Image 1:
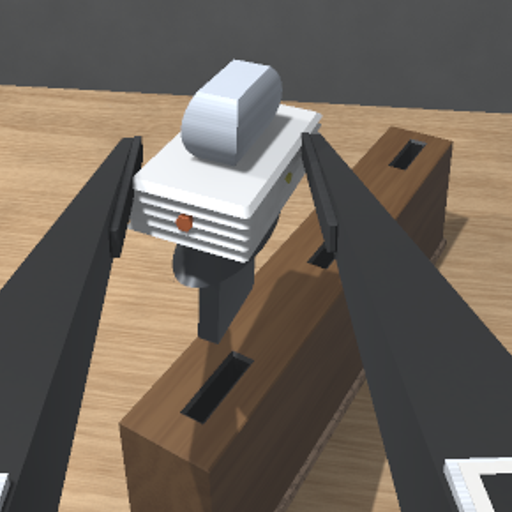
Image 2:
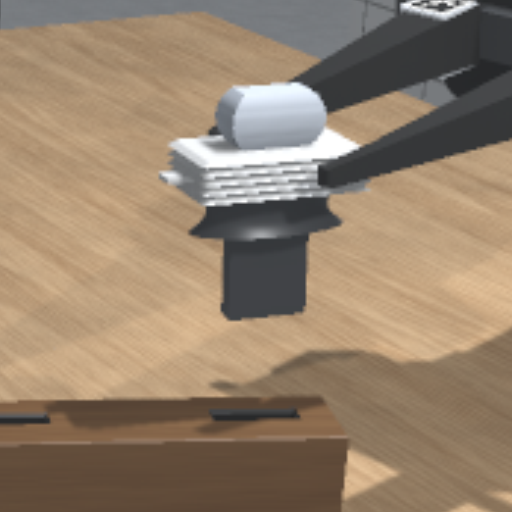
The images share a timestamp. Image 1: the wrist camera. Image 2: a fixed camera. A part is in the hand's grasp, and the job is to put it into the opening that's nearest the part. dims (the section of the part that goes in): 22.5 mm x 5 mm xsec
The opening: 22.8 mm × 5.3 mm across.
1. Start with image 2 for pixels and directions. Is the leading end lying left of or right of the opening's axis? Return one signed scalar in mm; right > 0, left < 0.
-0.2
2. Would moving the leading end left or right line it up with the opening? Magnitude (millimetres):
0.2 mm right
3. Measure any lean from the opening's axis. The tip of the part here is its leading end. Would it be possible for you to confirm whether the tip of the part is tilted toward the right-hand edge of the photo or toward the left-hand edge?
It is tilted toward the right-hand edge.
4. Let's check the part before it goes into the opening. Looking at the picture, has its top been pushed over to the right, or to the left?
Left
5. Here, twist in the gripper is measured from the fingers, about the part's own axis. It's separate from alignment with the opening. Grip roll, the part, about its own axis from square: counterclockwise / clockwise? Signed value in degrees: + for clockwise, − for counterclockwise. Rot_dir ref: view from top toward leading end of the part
24
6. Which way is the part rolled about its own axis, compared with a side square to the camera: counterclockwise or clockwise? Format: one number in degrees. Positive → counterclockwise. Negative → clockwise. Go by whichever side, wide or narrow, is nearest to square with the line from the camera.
24
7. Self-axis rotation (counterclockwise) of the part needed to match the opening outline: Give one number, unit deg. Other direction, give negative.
-10
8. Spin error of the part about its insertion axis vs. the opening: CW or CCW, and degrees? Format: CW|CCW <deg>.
CCW 10
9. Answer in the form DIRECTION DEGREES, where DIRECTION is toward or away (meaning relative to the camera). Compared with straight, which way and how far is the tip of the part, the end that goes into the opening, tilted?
toward 2
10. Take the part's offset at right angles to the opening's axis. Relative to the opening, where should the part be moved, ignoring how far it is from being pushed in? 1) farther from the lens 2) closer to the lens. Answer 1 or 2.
2
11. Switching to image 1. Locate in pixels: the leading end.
(227, 312)
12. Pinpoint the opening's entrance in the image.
(218, 385)
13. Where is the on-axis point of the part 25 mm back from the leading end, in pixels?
(230, 227)
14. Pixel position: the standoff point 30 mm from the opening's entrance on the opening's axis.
(213, 296)
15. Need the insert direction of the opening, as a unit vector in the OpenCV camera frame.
[0.03, 0.90, 0.43]
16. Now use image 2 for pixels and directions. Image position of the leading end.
(263, 314)
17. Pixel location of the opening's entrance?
(254, 414)
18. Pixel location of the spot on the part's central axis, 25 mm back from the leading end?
(266, 226)
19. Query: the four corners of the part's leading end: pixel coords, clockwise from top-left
(223, 315), (295, 307), (302, 313), (229, 321)
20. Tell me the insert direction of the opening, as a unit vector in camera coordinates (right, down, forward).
[-0.05, 0.93, 0.37]
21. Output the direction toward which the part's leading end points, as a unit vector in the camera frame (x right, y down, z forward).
[-0.01, 0.95, 0.33]
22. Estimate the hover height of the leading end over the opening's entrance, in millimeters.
27.7
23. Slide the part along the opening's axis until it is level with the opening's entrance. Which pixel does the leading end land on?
(254, 407)
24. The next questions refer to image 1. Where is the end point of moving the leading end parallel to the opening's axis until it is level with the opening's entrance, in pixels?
(230, 395)
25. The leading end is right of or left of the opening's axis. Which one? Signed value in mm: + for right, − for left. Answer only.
3.0
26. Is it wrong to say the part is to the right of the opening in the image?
No
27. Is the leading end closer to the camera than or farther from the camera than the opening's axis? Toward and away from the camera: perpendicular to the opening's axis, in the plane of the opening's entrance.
Closer
